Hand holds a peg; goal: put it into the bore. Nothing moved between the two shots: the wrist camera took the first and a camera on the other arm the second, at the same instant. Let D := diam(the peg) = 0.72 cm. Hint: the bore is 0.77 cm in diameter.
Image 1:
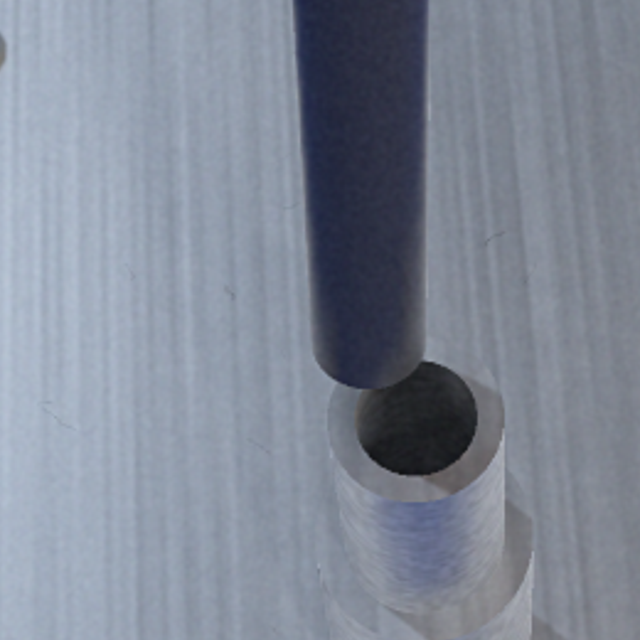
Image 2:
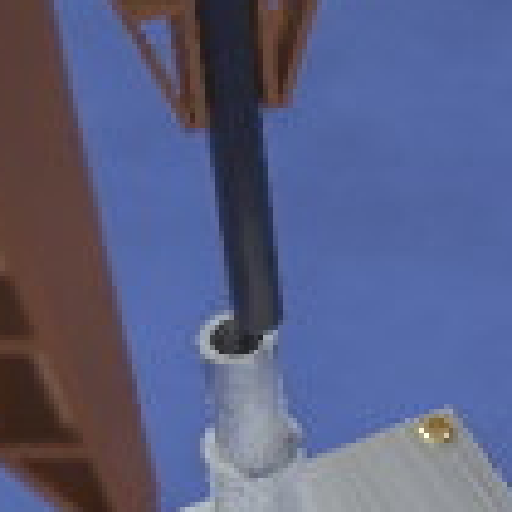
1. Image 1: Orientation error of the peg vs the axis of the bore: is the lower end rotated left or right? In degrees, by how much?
left, 2°
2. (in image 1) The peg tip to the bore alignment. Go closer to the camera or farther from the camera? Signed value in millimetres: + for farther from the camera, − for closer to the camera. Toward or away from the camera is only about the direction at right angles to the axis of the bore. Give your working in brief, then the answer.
Image 1: lower end at (369, 338), bore at (415, 417)
Image 2: lower end at (257, 314), bore at (236, 337)
Let g be the gap along the axis, d the offset away from image 1's camera, and s the offset to the right in image 1
s ≈ -2.5 mm
In image 1 it looks 5.0 mm out along the axis: 0.37 g + 0.93 d + 0.02 s = 5.0
In image 2 it looks 2.7 mm out along the axis: 0.72 g - 0.65 d - 0.22 s = 2.7
Solving: g = 5.8 mm, d = 3.1 mm
Answer: -3.1
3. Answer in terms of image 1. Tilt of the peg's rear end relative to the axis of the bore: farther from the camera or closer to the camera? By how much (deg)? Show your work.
If it were straight, the peg would be seen about 23° from end-on
It's seen about 31° from end-on
Its rear end leans 31 - 23 = 8° farther from the camera, so its lower end points closer to the camera
Answer: farther, 8°
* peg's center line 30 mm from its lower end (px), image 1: (362, 48)
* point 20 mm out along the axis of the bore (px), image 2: (221, 229)
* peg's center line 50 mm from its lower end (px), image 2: (224, 41)
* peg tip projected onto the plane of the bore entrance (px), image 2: (261, 344)
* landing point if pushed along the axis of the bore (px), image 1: (372, 374)
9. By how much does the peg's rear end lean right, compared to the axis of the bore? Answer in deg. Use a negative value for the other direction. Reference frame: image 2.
0
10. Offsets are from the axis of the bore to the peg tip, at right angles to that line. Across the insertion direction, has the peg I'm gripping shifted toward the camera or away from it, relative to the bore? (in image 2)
It has shifted toward the camera.
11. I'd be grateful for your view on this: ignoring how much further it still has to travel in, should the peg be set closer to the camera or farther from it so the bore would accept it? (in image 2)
farther
